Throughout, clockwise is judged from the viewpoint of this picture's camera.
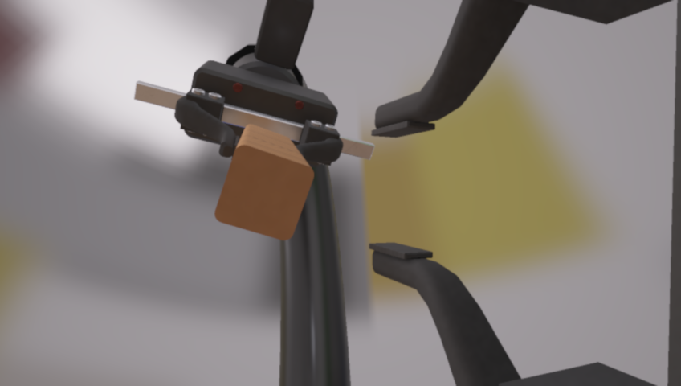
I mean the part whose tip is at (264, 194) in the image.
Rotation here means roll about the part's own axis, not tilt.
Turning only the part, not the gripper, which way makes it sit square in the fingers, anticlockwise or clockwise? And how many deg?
5 degrees anticlockwise

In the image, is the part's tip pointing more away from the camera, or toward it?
toward
